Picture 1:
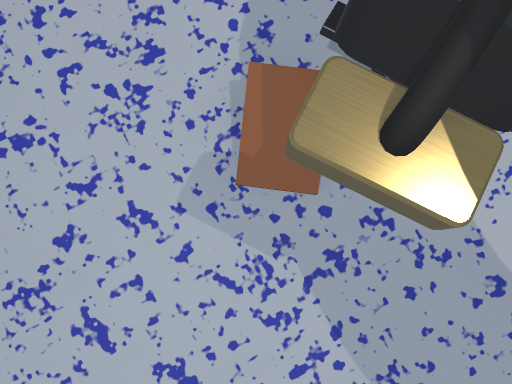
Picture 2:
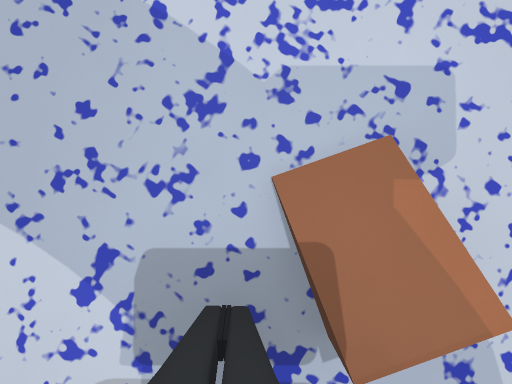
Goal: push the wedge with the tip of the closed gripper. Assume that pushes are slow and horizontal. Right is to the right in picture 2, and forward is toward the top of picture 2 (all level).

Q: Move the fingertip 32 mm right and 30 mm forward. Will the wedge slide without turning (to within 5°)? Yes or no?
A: No

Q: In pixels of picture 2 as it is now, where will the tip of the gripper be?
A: (313, 233)

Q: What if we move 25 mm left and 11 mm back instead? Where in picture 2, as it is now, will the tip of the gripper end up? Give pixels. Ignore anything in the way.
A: (158, 344)
